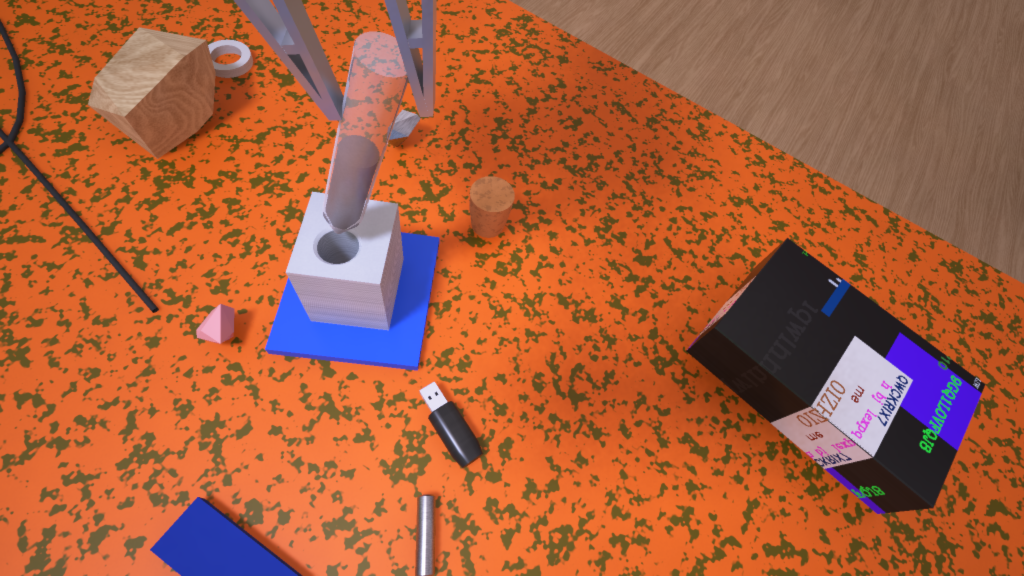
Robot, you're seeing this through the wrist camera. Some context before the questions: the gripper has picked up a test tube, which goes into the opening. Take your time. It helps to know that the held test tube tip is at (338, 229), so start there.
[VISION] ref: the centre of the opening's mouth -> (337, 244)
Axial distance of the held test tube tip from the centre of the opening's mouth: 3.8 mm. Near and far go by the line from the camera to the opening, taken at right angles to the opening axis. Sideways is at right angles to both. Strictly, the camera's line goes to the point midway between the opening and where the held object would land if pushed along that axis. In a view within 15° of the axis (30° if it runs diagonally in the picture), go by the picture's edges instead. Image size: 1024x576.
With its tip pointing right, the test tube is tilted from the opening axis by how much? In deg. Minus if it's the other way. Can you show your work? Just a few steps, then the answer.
Tip at (338, 229)
50 mm back along its center line: (357, 156)
If it were straight, that would be at (313, 144)
The difference has a component of 38.9 px right
At about 3.1 px/mm, that's 38.9 / 3.1 = 12.5 mm
Its top leans asin(12.5 / 50) = 14° that way, so its tip points left
=> -14

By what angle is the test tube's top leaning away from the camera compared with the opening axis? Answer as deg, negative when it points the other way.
-8

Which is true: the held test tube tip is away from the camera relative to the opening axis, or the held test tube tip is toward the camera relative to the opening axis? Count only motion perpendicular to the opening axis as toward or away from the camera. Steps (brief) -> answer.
Tip at (338, 229), opening at (337, 244)
Gap along the axis ≈ 3.8 mm
Pushed straight in, it lands at (339, 234)
Its miss has a component of 9.1 px away from the camera
Scale that way ≈ 1.99 px/mm
Offset = 9.1 / 1.99 = 4.6 mm
=> Away
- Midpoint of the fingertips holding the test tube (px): (382, 109)
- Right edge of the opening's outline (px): (358, 239)
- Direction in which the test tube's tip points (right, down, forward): [-0.41, 0.40, 0.82]
